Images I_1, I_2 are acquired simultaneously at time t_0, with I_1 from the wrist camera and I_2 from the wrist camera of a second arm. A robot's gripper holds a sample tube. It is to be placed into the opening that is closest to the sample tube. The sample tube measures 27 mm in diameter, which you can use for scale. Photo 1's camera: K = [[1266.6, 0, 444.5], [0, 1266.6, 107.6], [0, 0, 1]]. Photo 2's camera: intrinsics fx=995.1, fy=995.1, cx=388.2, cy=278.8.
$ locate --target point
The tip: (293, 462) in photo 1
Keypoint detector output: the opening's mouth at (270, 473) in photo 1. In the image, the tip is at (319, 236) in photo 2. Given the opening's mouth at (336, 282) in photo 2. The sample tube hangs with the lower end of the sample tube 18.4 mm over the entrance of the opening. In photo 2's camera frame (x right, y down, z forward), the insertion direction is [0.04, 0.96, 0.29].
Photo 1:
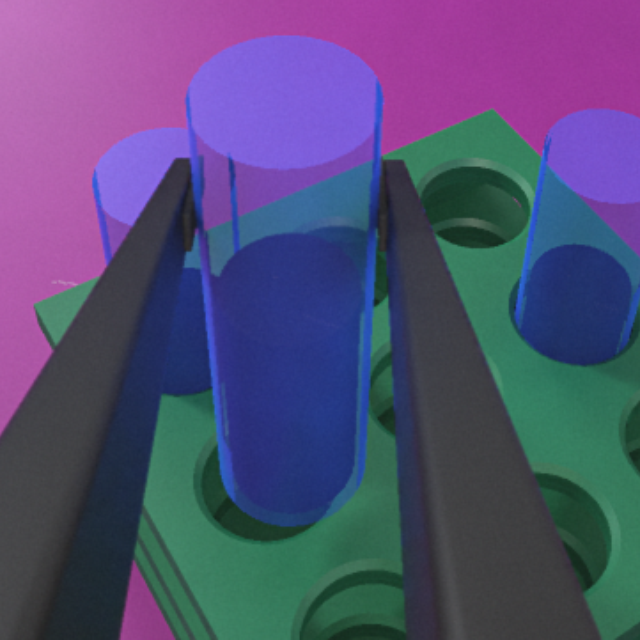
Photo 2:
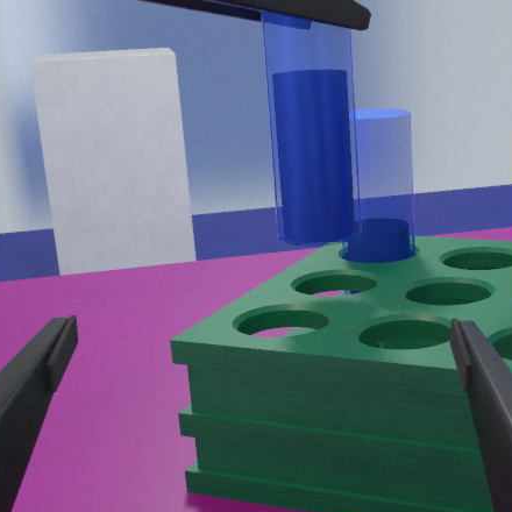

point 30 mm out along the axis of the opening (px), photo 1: (266, 388)
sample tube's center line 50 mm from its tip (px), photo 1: (289, 295)
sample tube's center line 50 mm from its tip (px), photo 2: (310, 79)
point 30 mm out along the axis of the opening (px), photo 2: (330, 194)
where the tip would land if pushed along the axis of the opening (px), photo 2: (323, 290)
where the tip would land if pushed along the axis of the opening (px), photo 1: (294, 512)
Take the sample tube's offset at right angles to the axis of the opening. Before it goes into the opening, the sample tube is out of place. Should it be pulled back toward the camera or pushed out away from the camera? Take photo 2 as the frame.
Pushed out
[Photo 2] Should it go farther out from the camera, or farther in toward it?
Farther out from the camera, 9.1 mm.
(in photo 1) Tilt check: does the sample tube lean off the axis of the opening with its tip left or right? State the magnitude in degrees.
0 degrees
